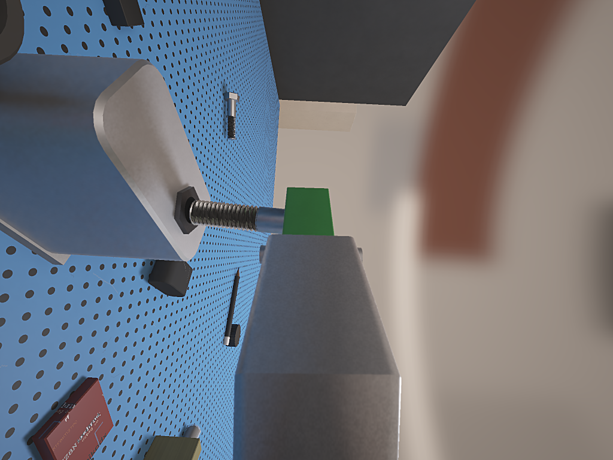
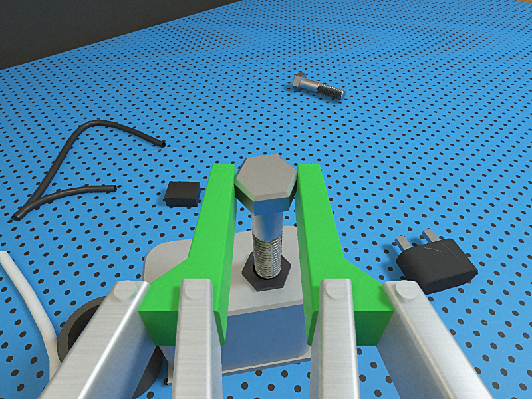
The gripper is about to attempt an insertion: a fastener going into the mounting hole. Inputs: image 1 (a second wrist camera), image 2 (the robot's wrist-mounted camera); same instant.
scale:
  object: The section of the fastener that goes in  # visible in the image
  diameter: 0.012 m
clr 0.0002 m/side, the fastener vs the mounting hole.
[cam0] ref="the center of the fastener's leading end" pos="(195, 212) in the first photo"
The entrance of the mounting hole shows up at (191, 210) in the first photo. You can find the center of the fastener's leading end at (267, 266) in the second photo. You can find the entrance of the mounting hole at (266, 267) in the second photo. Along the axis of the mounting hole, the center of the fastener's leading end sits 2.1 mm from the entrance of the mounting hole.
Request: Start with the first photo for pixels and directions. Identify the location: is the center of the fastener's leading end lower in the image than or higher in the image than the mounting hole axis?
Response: lower
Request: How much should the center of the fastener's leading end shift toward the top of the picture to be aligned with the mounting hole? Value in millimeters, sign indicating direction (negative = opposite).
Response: 0.9
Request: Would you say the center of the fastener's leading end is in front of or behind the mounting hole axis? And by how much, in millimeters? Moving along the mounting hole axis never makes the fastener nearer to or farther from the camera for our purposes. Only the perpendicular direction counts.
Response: in front, 0.2 mm
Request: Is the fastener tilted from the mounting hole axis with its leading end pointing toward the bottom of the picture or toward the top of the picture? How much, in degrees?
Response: up, 3 deg
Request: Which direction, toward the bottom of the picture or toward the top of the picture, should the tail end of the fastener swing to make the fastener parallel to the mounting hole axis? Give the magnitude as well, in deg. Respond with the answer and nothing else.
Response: up, 3 deg
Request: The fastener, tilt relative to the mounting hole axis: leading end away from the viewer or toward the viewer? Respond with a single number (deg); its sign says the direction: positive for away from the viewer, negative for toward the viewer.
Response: 4
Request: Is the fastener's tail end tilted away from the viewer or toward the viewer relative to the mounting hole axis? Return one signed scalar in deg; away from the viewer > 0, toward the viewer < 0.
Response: -4
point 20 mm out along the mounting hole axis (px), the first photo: (233, 212)
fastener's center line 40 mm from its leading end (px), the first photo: (279, 221)
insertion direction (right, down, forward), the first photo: [-1.00, -0.06, 0.01]
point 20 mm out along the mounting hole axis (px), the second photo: (266, 240)
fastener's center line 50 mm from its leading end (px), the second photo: (266, 194)
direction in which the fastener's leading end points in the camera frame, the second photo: [0.01, 0.63, 0.78]
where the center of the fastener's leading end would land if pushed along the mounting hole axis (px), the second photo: (267, 269)
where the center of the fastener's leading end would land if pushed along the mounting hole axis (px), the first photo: (190, 212)
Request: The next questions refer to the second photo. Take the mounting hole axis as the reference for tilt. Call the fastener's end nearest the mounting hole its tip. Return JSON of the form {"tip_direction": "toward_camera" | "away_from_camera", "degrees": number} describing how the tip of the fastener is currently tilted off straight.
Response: {"tip_direction": "away_from_camera", "degrees": 5}
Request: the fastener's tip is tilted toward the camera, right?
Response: no
